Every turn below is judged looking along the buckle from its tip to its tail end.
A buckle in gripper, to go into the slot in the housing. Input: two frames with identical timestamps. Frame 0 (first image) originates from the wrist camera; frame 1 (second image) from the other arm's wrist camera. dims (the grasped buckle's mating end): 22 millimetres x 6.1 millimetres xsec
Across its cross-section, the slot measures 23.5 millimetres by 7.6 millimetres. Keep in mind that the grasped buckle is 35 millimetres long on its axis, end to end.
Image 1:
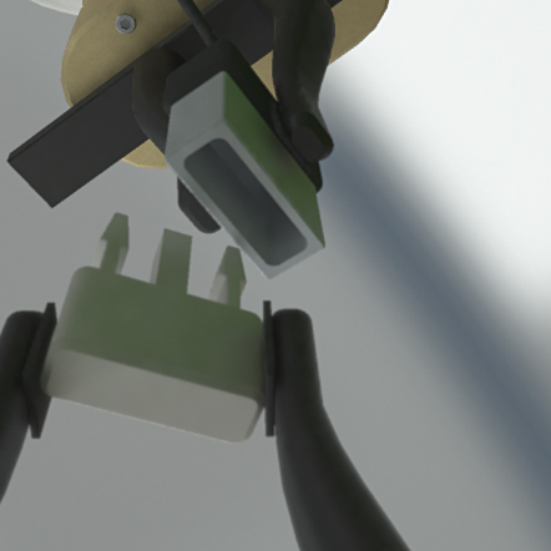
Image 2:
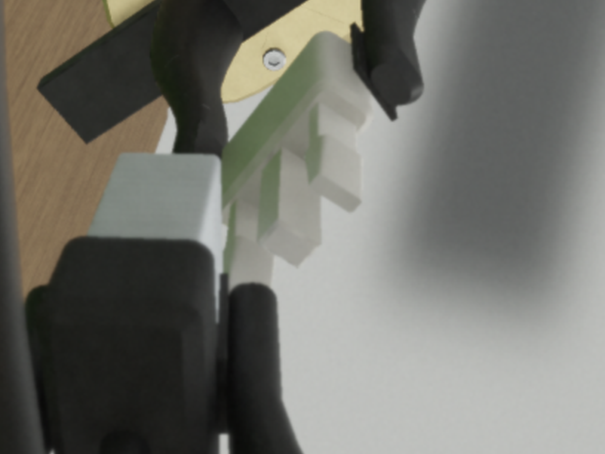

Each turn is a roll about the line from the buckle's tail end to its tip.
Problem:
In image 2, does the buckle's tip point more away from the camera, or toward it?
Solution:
Toward
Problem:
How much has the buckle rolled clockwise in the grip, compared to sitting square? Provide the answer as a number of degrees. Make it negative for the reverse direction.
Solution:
-19
